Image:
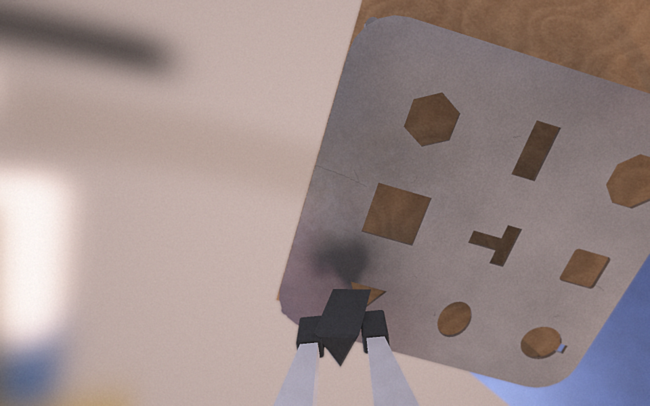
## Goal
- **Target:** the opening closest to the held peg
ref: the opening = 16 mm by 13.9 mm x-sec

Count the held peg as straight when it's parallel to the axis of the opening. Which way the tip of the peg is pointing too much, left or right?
It points too much to the right.
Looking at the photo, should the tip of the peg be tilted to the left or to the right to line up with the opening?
To the left.
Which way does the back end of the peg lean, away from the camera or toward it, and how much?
Toward the camera, 3 degrees.
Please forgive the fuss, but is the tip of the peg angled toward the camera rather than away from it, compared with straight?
No
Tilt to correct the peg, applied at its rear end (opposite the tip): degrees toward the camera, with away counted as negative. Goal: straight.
-3°
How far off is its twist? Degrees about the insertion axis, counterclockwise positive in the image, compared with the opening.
+23
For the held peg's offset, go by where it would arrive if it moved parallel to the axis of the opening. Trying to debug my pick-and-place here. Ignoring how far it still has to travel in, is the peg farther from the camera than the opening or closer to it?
Closer
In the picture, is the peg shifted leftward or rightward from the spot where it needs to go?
It's shifted leftward.
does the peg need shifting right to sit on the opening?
yes
